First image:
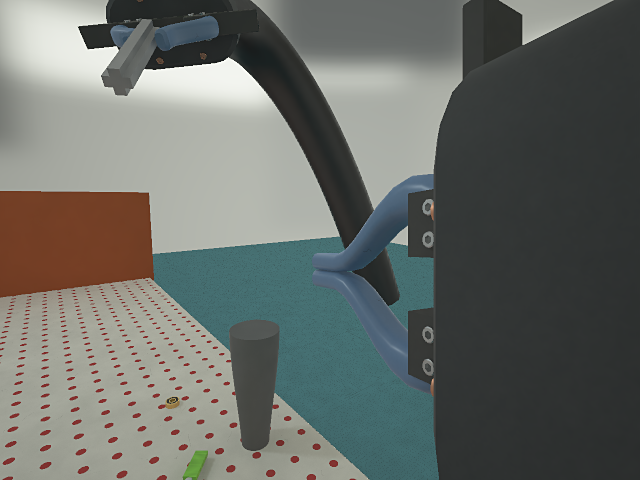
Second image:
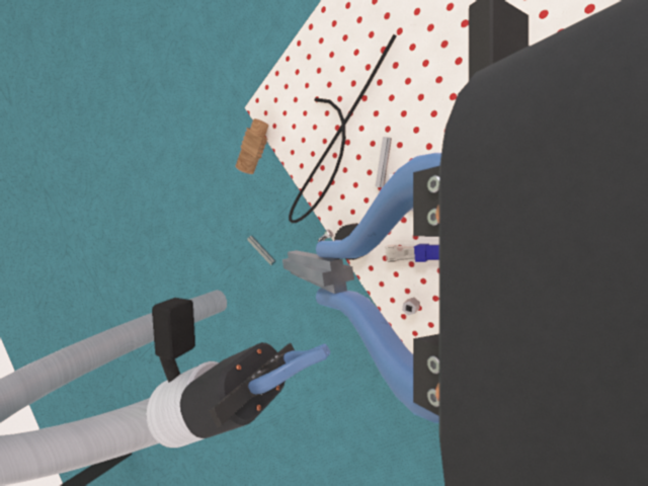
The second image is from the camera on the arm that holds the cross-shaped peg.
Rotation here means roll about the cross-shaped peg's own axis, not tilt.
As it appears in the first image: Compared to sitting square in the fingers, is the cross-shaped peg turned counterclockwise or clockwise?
Clockwise

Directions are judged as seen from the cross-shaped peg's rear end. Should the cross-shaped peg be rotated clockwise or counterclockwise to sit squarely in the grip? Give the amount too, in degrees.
10° clockwise

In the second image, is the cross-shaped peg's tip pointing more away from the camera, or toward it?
Away

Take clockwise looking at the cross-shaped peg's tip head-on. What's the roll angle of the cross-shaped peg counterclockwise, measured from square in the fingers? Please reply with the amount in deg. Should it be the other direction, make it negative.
-10

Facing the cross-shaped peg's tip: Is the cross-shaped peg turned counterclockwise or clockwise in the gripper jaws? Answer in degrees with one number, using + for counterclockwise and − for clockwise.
-10
